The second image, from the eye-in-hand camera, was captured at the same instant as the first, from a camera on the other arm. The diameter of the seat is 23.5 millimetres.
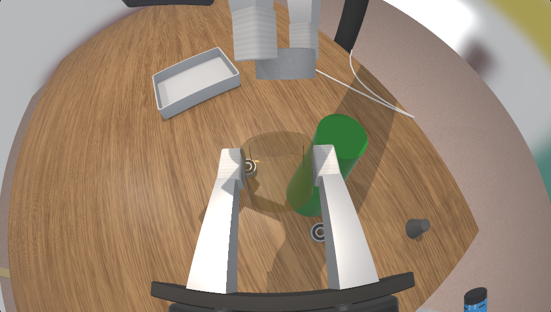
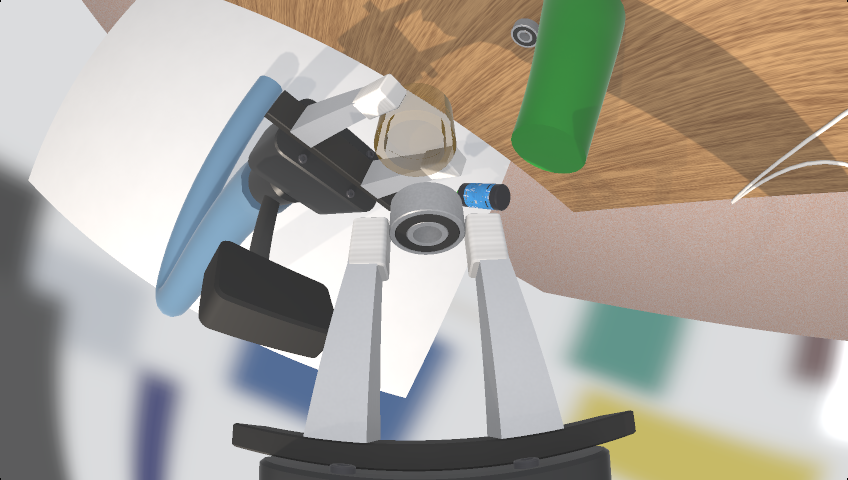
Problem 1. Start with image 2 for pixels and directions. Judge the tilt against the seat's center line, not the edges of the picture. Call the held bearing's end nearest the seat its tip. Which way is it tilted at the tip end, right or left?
left

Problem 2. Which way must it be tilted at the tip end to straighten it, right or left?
right

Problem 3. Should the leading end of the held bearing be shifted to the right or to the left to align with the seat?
Left

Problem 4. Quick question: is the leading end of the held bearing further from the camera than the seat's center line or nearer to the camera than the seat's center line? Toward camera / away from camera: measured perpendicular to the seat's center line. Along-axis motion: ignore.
Further

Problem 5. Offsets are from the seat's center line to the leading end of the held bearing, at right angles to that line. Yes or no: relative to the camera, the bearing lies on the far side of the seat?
Yes

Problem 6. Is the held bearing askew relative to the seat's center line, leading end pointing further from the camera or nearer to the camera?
Nearer
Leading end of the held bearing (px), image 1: [285, 76]
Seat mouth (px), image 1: [276, 143]
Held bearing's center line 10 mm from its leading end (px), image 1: [285, 51]
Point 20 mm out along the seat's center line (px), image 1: [271, 97]
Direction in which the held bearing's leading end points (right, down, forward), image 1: [0.04, 0.89, 0.46]
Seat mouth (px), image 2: [414, 146]
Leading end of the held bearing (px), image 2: [426, 207]
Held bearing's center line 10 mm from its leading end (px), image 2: [427, 232]
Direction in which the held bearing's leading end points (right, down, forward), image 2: [-0.02, -0.82, 0.57]
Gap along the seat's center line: 27 mm
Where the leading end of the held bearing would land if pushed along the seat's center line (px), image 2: [426, 156]
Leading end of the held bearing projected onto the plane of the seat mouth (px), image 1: [290, 141]
